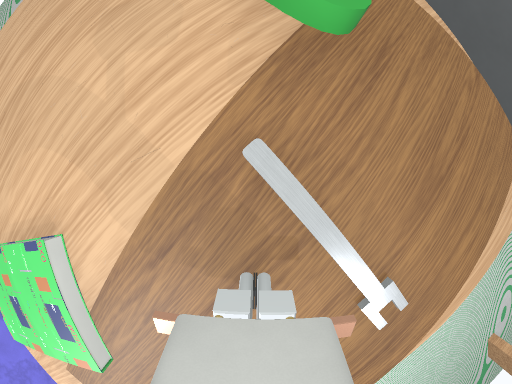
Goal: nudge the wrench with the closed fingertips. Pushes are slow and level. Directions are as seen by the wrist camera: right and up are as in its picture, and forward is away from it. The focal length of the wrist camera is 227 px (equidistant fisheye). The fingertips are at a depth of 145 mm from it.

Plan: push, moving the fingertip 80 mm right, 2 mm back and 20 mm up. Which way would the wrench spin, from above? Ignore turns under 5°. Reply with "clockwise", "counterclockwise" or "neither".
neither

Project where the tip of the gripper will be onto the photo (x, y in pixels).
(369, 249)
